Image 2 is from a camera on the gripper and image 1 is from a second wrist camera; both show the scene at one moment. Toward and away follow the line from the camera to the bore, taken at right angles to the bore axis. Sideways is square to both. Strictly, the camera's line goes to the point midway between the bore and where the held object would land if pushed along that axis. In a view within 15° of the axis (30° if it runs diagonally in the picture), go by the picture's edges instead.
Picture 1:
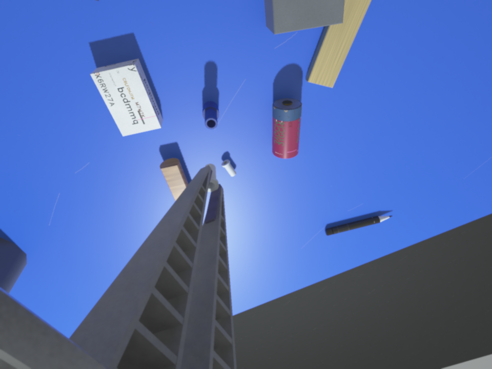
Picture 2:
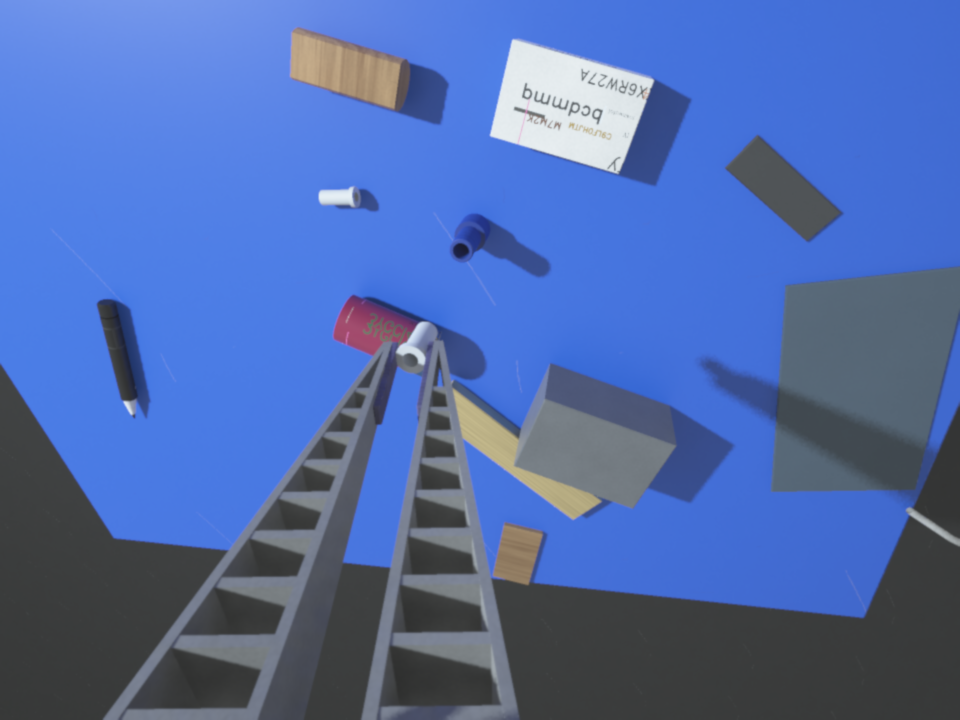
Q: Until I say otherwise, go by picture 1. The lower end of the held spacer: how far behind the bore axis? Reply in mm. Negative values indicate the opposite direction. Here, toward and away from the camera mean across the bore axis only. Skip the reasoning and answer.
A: -4.4

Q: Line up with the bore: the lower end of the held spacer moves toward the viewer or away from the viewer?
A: away
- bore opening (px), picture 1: x=211, y=123
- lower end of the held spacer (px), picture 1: x=210, y=168
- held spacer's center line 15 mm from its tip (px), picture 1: x=210, y=183
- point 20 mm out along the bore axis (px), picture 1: x=211, y=135
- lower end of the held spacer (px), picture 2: x=426, y=331
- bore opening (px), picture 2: x=461, y=251
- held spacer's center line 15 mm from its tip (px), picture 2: x=412, y=355
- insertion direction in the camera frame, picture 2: [0.19, -0.52, 0.83]
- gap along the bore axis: 70.6 mm
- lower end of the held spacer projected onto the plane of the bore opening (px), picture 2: x=471, y=252
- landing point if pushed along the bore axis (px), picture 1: x=208, y=118
